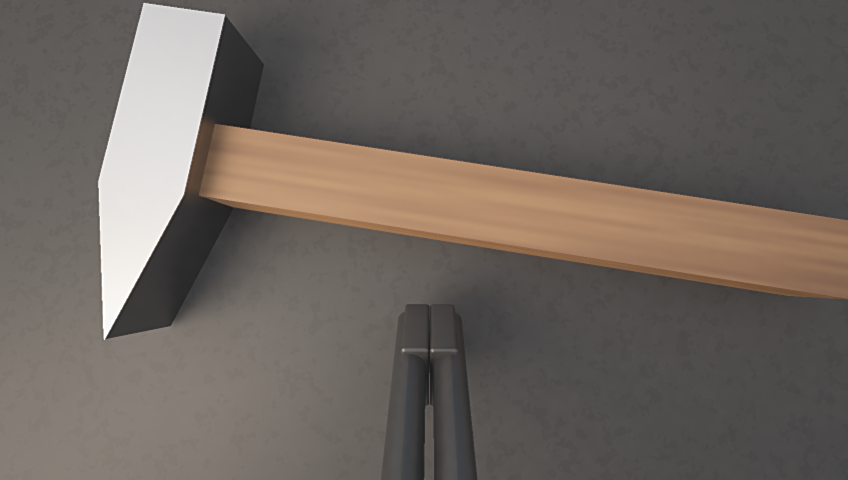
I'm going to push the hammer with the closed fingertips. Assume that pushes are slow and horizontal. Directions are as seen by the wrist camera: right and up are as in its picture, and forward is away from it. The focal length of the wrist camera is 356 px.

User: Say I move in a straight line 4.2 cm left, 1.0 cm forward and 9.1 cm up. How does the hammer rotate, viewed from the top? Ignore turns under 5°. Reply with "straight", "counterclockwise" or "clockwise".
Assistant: counterclockwise

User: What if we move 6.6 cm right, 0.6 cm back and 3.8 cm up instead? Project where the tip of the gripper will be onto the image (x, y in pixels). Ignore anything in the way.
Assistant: (647, 212)
